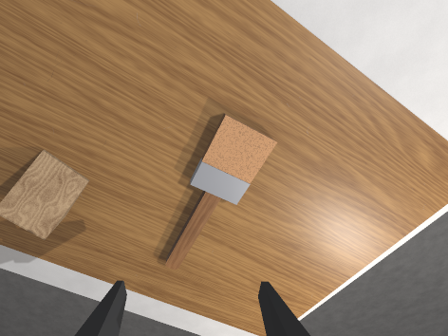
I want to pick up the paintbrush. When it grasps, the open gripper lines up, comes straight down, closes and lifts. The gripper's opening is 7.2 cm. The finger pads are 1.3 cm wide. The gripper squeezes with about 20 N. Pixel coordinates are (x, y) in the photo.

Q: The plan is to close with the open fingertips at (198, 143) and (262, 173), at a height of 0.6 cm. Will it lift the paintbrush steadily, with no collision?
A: Yes
